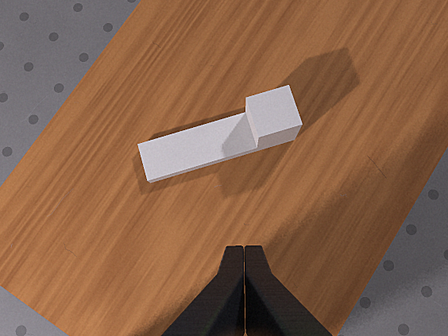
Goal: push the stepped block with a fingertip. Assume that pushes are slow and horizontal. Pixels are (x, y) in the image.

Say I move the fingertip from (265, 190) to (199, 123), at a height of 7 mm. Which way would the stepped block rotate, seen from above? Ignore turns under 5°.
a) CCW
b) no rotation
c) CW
c
